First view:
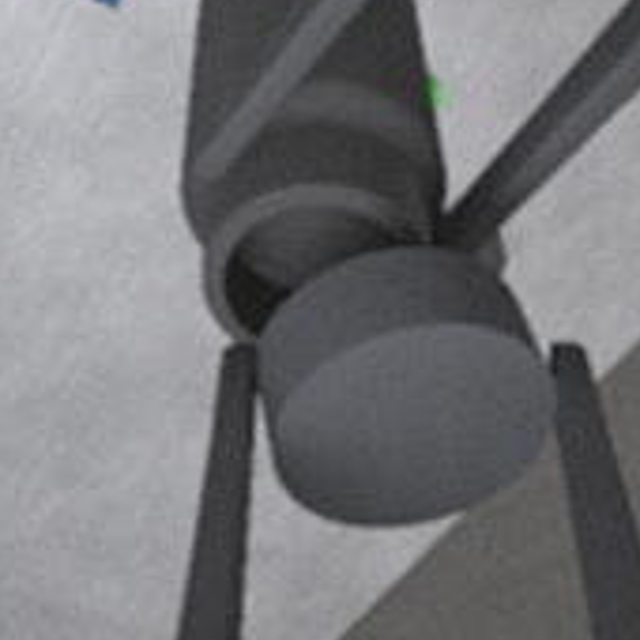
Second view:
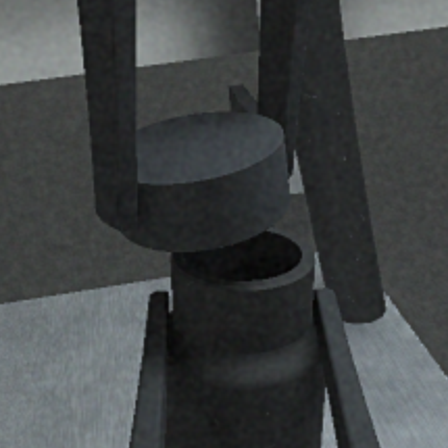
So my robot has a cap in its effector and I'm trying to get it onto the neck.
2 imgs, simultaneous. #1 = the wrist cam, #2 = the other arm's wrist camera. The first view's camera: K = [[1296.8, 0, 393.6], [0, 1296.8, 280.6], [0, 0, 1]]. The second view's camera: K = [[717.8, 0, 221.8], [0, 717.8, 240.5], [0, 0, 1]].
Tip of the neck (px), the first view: (318, 283)
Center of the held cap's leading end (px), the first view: (391, 354)
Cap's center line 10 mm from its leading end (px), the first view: (408, 407)
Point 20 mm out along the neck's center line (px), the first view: (322, 380)
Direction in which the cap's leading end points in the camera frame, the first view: [-0.21, -0.64, 0.74]
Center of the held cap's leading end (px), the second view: (204, 208)
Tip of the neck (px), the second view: (242, 252)
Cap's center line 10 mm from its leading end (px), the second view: (196, 165)
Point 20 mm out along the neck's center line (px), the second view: (243, 168)
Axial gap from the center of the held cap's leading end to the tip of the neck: 13.0 mm
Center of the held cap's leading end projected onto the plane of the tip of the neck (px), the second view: (205, 262)
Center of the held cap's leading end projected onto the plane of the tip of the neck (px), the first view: (385, 293)
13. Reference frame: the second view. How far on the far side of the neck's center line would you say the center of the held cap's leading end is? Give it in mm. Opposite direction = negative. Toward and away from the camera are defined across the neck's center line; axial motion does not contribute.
-4.9
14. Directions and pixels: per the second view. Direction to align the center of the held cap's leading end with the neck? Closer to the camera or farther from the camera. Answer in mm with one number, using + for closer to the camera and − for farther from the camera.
-4.9
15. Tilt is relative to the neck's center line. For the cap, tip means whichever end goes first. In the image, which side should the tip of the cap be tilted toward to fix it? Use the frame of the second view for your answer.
Left
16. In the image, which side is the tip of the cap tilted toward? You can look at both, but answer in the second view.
Right
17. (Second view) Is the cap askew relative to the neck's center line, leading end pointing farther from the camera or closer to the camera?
Farther
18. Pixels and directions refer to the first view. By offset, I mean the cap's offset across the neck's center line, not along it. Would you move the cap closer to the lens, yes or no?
Yes
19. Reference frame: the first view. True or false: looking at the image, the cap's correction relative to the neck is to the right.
False
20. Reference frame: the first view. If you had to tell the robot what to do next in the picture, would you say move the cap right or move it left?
I'd say move it left.
